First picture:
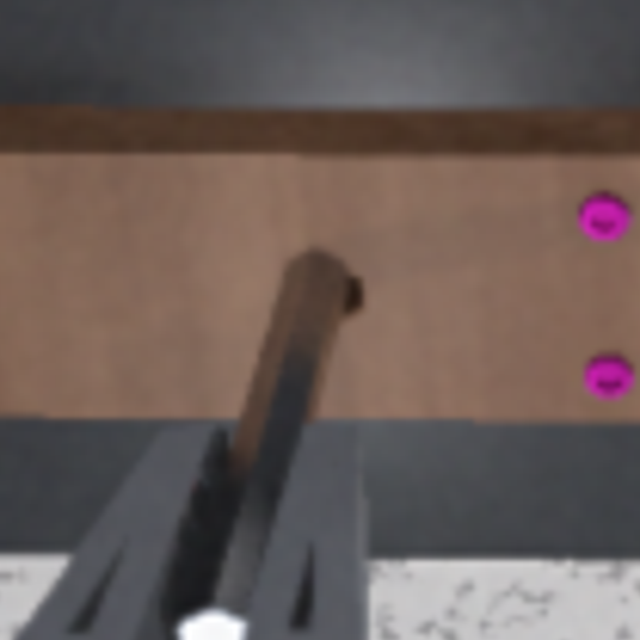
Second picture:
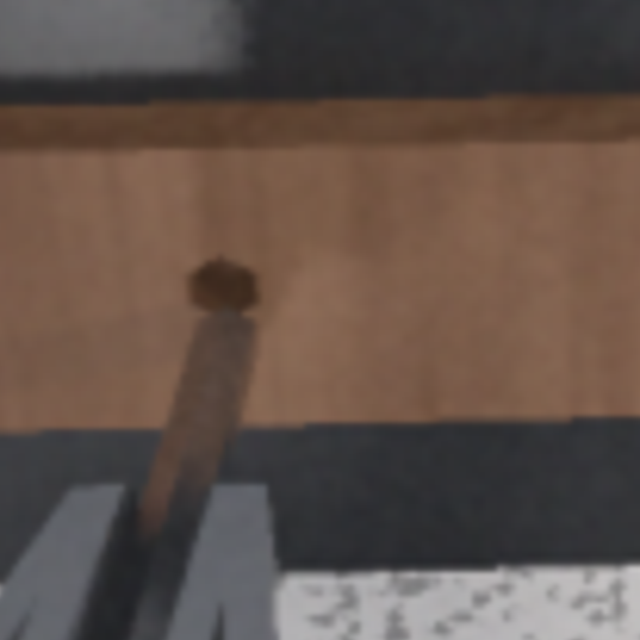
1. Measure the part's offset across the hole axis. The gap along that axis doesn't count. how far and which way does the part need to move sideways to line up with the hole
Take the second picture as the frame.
1 mm left

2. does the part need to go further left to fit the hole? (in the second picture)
yes

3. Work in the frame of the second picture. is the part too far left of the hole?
no

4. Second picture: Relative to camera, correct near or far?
Near

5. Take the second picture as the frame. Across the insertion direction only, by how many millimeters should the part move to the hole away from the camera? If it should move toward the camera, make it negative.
-3 mm
